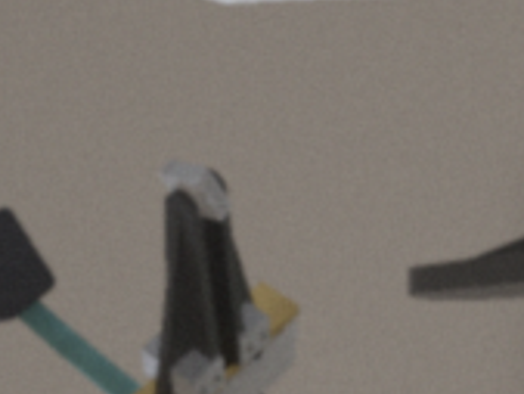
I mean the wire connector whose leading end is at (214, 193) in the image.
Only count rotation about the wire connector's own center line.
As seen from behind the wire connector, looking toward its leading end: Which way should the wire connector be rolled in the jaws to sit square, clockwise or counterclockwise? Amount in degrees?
Counterclockwise, 15°
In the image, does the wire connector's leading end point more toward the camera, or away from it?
Toward
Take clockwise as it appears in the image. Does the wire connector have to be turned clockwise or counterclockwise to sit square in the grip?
Clockwise
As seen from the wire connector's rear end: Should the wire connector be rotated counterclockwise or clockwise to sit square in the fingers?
Counterclockwise
